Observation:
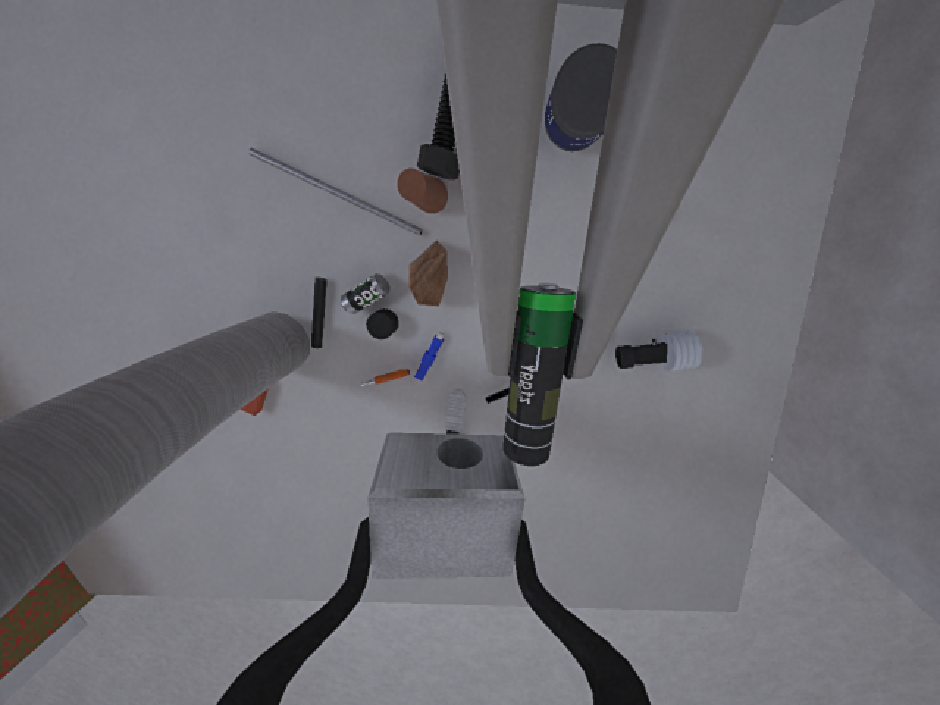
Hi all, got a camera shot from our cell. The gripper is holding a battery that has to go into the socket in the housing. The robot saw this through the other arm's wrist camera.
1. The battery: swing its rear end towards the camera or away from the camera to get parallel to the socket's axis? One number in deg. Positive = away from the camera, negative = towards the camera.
-1
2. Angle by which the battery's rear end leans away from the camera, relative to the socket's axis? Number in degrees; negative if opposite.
1
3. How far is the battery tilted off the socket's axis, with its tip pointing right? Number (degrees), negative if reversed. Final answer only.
1
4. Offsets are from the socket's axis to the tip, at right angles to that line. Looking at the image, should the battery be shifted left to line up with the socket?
Yes
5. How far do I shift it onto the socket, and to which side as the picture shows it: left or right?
20 mm to the left
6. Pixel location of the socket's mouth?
[460, 452]
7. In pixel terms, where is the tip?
[525, 451]
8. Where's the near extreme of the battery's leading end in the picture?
[526, 466]
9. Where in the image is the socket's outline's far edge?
[463, 438]
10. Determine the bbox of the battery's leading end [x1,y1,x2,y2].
[502, 438, 549, 467]
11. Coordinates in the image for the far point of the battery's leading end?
[525, 438]
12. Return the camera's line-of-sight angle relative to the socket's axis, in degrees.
52
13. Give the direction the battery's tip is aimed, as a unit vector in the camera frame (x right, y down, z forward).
[-0.06, 0.94, 0.33]
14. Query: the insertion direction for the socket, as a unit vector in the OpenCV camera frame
[-0.07, 0.93, 0.35]
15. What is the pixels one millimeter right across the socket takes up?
3.1
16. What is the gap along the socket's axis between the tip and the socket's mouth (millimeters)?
4
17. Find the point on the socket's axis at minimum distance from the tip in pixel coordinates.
[460, 442]
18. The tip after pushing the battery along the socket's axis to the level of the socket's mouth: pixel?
[524, 461]
